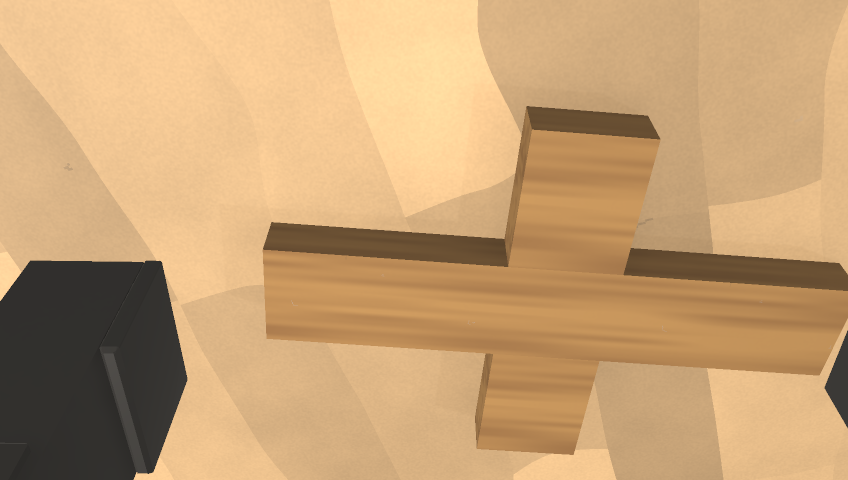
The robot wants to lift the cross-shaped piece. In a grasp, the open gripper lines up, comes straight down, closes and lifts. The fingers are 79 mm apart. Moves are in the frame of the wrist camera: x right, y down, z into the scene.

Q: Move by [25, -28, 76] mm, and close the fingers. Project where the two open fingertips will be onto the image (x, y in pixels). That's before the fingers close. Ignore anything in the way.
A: [405, 155] and [771, 159]

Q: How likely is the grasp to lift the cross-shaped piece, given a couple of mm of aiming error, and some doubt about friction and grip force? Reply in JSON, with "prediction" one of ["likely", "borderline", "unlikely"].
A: {"prediction": "likely"}
